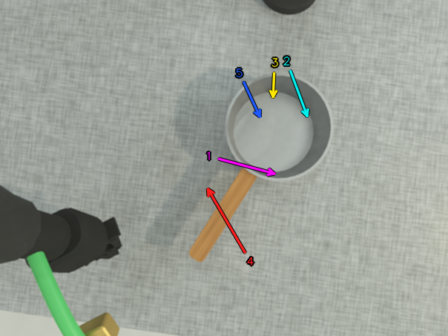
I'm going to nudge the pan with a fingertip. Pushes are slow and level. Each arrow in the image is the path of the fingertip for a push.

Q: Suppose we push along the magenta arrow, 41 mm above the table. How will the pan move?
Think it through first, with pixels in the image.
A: The push goes from (219, 158) to (274, 173).
In the image, it goes mostly right.
The center of mass is at (271, 135).
The push's line passes below the center of mass.
Pushing right, below the center of mass, turns it counterclockwise.
Answer: It slides, and turns counterclockwise by about 30° (seen from above).
